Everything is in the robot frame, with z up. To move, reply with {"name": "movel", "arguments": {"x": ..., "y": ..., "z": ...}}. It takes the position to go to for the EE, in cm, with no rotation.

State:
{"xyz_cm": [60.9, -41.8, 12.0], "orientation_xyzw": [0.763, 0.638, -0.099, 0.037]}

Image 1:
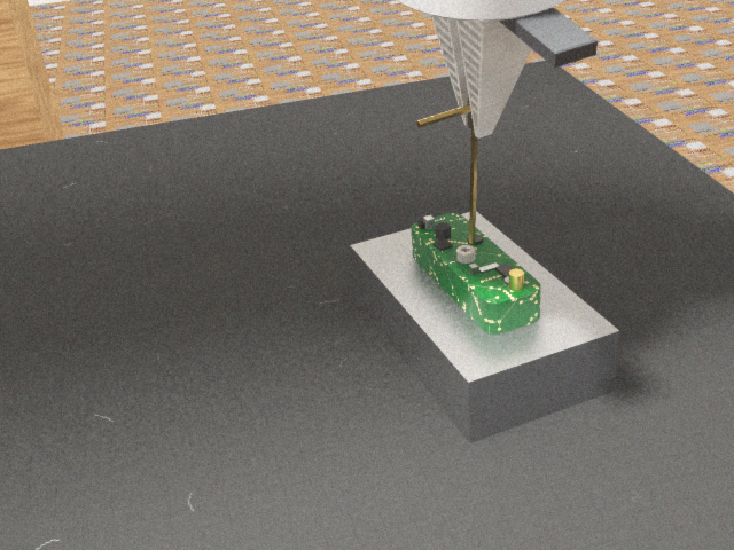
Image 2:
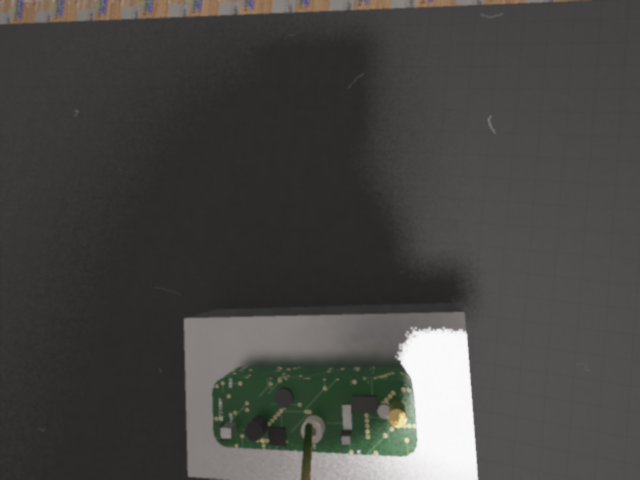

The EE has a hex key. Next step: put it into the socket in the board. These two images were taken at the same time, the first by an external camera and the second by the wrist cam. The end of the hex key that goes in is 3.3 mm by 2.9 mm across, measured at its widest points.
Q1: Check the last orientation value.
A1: [0.763, 0.638, -0.099, 0.037]
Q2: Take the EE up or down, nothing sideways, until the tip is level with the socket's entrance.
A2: {"name": "movel", "arguments": {"x": 60.9, "y": -41.8, "z": 11.7}}
